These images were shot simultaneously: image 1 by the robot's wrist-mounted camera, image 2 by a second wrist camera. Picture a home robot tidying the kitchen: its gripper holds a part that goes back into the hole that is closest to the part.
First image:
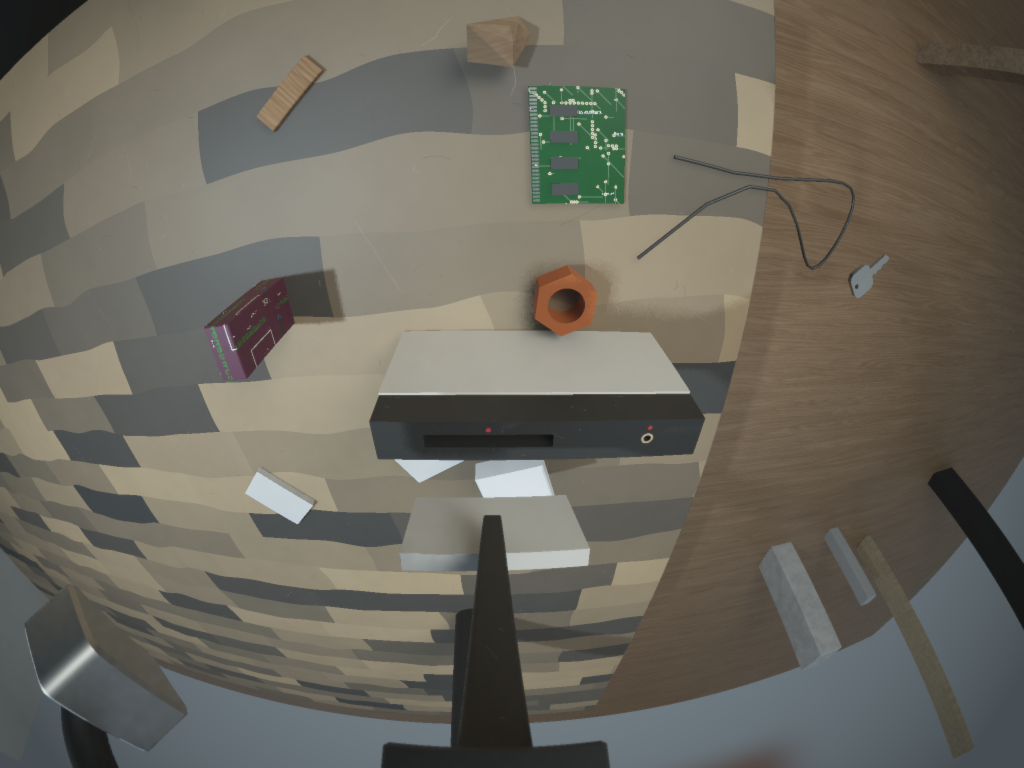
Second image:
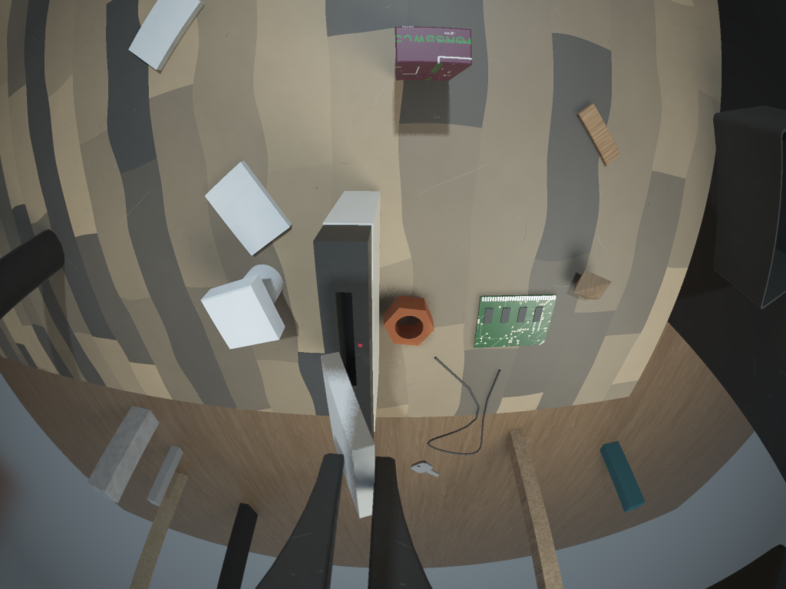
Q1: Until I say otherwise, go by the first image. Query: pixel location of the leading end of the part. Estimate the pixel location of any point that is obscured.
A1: (491, 504)
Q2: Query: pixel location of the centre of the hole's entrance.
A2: (488, 441)
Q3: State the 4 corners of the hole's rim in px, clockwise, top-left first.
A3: (423, 434), (553, 434), (552, 446), (424, 447)
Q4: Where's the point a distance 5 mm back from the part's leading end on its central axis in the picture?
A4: (491, 510)
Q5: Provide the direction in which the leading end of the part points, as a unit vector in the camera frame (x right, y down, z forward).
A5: [-0.07, -0.20, 0.98]
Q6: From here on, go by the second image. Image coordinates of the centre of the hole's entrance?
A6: (346, 344)
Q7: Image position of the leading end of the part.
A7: (335, 404)
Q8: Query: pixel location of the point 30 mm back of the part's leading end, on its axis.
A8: (358, 469)
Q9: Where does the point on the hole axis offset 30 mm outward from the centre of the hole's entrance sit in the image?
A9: (337, 390)
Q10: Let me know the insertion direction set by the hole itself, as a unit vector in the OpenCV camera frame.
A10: [0.02, -0.52, 0.85]
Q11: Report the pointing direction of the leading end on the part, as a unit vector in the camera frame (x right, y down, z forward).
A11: [-0.35, -0.52, 0.77]
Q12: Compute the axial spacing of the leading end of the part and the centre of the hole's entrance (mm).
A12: 36 mm
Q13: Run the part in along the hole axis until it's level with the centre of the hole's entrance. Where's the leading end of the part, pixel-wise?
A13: (346, 346)
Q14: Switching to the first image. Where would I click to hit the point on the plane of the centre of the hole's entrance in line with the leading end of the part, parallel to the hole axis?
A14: (491, 441)
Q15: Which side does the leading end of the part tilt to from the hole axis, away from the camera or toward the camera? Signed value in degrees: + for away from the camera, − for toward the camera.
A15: +22
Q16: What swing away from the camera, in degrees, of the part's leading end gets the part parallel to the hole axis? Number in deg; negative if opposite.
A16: -22
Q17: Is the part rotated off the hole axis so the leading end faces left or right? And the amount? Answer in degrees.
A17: left, 2°
